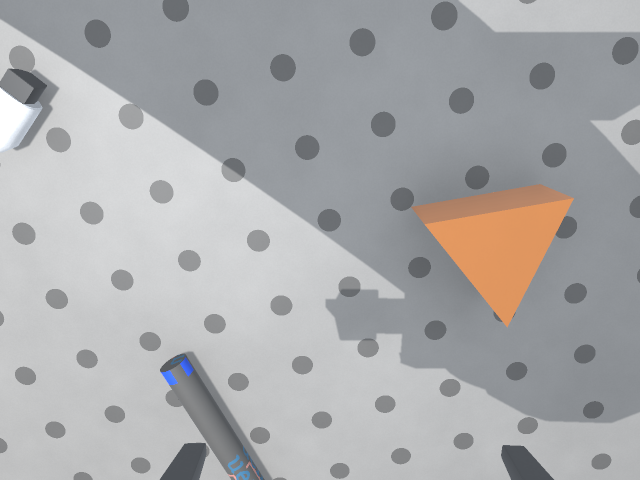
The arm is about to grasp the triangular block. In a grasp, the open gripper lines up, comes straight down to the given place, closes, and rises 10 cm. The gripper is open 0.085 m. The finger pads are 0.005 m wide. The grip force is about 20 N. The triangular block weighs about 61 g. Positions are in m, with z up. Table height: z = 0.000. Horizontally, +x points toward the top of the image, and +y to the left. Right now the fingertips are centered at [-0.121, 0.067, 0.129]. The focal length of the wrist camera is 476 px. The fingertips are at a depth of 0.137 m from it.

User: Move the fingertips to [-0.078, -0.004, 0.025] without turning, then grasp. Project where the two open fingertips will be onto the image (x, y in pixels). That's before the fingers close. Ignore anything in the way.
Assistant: [401, 214] and [582, 215]

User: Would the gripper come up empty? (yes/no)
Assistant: no
